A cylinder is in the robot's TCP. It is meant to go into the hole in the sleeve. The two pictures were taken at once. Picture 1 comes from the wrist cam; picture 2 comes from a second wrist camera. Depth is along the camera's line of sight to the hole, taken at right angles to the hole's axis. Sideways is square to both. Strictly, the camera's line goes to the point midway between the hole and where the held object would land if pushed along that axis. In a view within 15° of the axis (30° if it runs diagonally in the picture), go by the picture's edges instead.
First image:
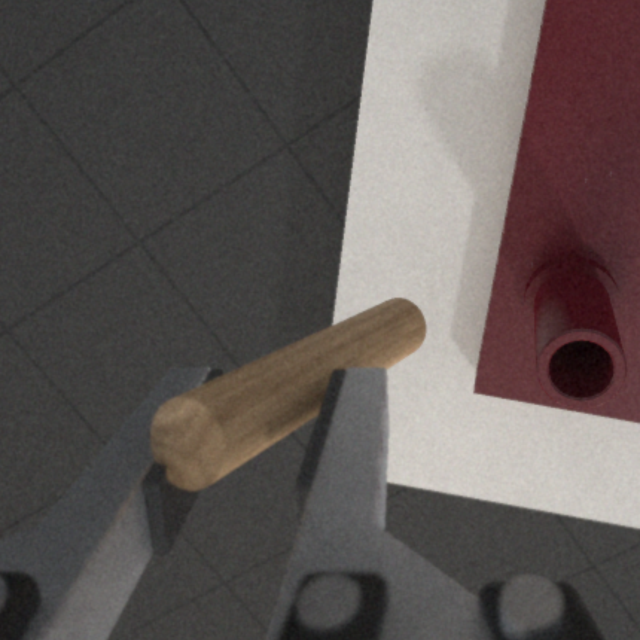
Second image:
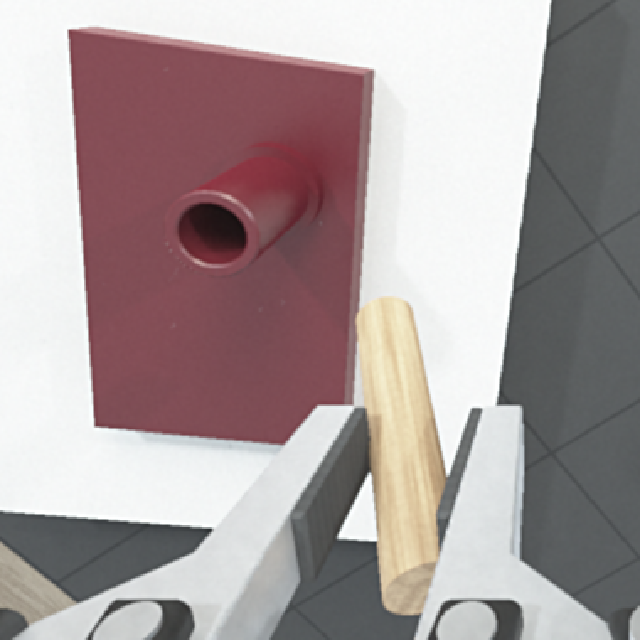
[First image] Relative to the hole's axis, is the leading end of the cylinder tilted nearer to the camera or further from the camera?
further
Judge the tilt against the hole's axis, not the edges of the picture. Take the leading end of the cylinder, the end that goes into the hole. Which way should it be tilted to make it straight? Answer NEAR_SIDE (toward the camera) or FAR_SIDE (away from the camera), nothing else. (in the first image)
NEAR_SIDE
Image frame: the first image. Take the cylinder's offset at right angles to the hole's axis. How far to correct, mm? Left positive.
-30.4 mm
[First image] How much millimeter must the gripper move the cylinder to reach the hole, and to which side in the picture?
30.4 mm to the right
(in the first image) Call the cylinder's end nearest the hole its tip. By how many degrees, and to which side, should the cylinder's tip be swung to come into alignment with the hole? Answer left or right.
18.0 degrees, left
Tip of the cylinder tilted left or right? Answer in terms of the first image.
Right
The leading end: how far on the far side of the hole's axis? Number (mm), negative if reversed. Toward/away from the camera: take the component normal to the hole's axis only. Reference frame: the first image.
-10.5
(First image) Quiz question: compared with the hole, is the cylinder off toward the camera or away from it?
Toward it
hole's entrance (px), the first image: [581, 370]
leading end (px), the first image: [400, 326]
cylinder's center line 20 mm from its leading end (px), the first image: [332, 363]
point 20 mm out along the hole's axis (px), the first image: [592, 447]
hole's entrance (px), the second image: [211, 235]
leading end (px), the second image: [385, 318]
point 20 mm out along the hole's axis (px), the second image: [141, 286]
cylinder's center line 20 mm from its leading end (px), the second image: [399, 408]
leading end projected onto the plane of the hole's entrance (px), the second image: [397, 295]
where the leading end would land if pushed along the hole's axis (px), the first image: [408, 301]
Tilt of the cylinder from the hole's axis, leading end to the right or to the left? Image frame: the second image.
left
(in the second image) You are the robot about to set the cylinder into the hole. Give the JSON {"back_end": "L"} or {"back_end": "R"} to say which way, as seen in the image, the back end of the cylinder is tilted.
{"back_end": "R"}
